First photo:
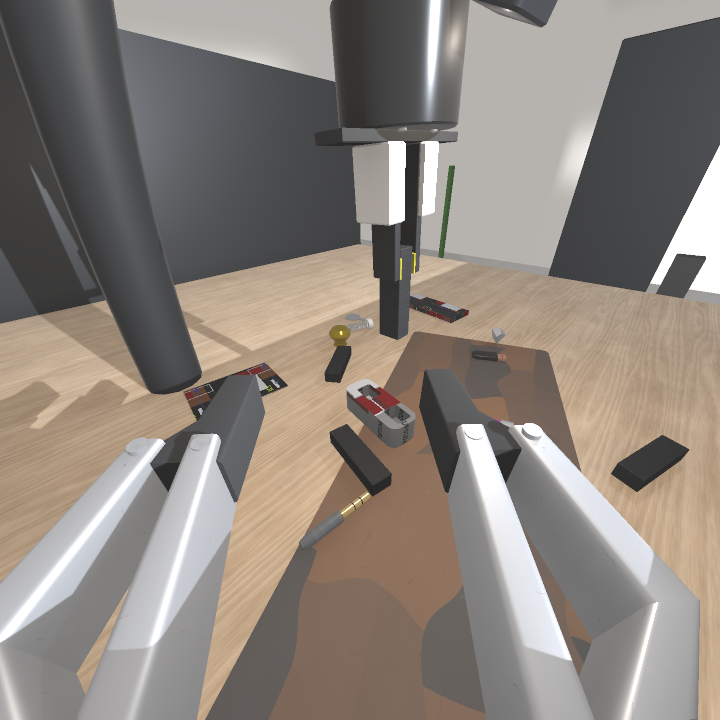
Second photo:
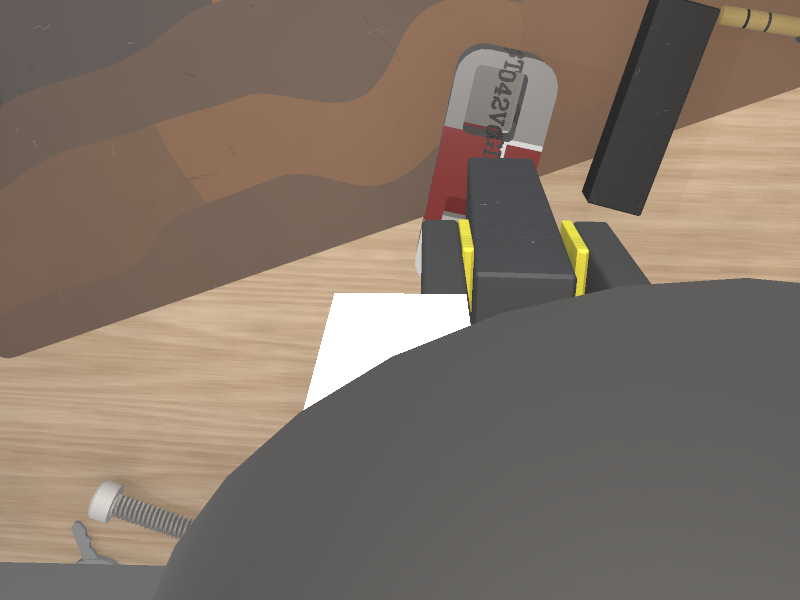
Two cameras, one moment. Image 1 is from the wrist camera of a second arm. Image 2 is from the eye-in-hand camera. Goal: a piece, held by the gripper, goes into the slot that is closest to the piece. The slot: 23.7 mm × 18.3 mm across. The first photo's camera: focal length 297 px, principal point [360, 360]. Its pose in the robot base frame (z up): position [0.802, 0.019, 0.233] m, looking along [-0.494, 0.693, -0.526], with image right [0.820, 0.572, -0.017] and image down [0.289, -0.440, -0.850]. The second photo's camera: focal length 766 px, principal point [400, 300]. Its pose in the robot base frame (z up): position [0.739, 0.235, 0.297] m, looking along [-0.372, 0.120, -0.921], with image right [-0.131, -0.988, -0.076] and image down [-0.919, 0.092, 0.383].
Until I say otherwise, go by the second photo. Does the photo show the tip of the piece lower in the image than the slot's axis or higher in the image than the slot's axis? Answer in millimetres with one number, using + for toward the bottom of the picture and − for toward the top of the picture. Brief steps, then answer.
Tip at [498, 199], slot at [495, 104]
Gap along the axis ≈ 87.4 mm
Pushed straight in, it lands at [487, 134]
Its miss has a component of 30.4 px toward the bottom of the picture
Scale that way ≈ 2.91 px/mm
Offset = 30.4 / 2.91 = 10.4 mm
So: 10.4

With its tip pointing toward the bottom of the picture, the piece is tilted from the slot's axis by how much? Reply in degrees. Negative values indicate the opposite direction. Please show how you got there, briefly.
Tip at [498, 199]
50 mm back along its center line: [511, 276]
If it were straight, that would be at [509, 269]
The difference has a component of 6.1 px toward the bottom of the picture
At about 5.02 px/mm, that's 6.1 / 5.02 = 1.2 mm
Its back end leans asin(1.2 / 50) = 1° that way, so its tip points toward the top of the picture
So: -1

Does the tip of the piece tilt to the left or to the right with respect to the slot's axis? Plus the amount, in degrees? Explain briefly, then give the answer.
Tip at [498, 199]
50 mm back along its center line: [511, 276]
If it were straight, that would be at [509, 269]
The difference has a component of 2.2 px to the right
At about 5.39 px/mm, that's 2.2 / 5.39 = 0.4 mm
Its back end leans asin(0.4 / 50) = 0° that way
So: 0 degrees

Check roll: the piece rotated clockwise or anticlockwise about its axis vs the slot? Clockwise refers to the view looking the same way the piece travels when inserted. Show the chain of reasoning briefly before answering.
Across its tip, its midline runs from [468, 198] to [527, 200]
Matched to the slot, that would run from [469, 193] to [526, 205]
So it's rolled about 11° anticlockwise
So: Anticlockwise

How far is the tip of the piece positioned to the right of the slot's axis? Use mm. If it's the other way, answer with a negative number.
-2.1
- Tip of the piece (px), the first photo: [393, 334]
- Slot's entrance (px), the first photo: [397, 413]
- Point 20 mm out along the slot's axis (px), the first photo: [398, 398]
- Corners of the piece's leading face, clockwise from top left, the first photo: [380, 334], [389, 328], [407, 334], [397, 340]
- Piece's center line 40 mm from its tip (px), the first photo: [394, 290]
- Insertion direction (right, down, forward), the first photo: [0.02, 0.85, 0.53]
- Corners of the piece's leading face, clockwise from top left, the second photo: [470, 159], [530, 160], [524, 238], [467, 236]
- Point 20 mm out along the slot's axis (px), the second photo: [497, 113]
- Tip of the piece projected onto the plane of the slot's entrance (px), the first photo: [390, 408]

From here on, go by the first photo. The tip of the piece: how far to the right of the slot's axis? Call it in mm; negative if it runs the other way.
-7.4
